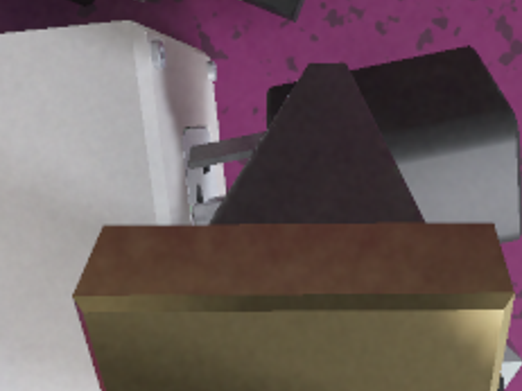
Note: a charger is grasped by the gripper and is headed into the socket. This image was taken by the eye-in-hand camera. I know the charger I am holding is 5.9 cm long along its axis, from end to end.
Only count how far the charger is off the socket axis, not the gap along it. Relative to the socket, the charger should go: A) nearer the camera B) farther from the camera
B
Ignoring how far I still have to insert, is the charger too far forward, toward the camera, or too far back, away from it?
It's too far forward.
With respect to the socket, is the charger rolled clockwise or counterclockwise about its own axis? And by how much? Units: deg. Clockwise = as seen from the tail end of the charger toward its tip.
28° counterclockwise
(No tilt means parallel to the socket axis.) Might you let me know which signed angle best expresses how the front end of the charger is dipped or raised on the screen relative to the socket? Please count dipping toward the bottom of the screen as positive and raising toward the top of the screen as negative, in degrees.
+6°
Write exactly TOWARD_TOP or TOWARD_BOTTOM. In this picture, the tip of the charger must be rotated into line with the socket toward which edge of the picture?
TOWARD_TOP
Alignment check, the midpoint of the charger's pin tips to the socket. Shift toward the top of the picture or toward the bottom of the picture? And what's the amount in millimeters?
0 mm
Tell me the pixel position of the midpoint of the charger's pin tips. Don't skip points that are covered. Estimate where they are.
(196, 199)
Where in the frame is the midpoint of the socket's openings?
(205, 196)
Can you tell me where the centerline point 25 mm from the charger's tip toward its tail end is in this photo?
(322, 173)
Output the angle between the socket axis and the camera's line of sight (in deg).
79
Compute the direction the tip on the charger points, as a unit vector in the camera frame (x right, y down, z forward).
[-0.98, 0.20, 0.04]
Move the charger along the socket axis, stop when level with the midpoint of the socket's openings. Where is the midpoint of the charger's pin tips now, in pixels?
(186, 200)
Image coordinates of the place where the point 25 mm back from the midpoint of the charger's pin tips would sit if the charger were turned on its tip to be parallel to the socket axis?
(324, 186)
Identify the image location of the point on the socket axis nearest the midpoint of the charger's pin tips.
(214, 195)
